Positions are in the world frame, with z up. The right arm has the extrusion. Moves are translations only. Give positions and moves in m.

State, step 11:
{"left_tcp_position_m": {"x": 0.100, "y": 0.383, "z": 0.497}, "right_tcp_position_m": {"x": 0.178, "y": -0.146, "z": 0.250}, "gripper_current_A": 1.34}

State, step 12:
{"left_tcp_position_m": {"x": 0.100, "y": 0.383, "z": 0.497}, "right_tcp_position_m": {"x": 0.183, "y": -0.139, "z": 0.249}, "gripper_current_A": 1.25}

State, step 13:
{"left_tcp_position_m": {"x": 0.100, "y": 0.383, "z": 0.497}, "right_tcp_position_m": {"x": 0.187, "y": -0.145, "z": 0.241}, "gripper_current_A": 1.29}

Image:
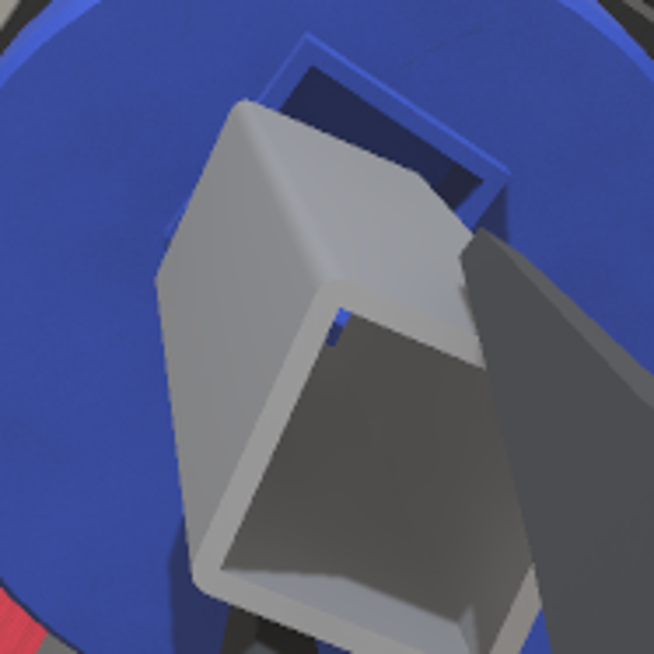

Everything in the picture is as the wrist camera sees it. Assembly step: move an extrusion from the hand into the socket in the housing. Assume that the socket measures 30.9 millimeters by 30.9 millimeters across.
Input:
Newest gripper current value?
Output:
1.29 A
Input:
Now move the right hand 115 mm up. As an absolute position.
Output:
{"x": 0.187, "y": -0.145, "z": 0.356}
